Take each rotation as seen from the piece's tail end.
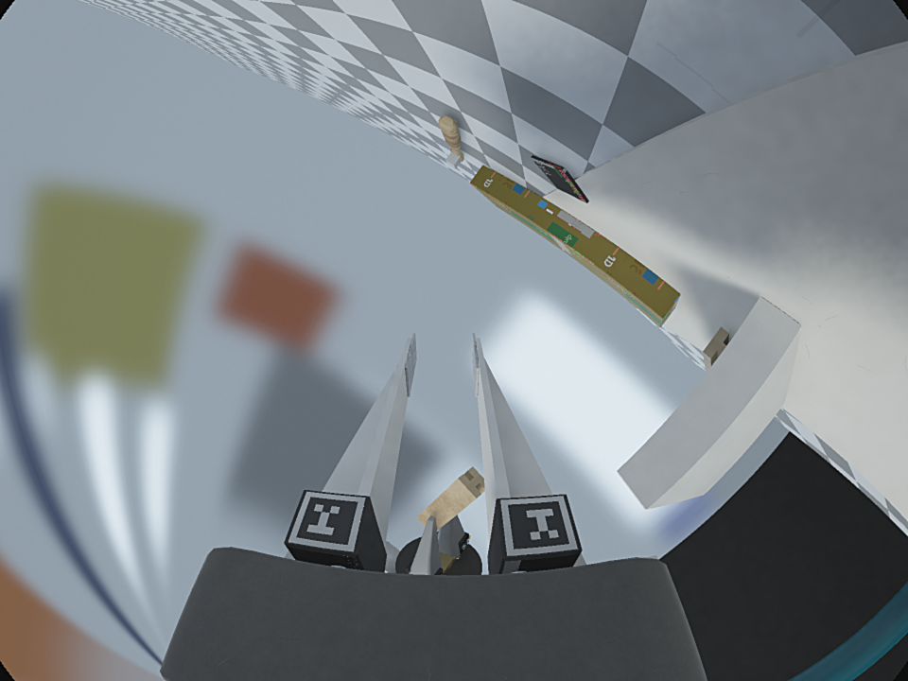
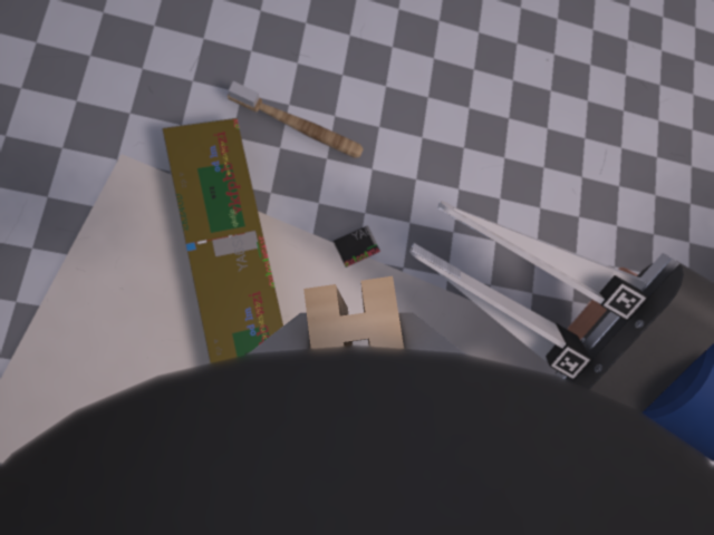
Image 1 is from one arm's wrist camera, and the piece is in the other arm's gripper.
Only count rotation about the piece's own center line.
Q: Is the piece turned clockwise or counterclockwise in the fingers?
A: counterclockwise

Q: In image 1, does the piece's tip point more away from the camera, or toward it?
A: toward
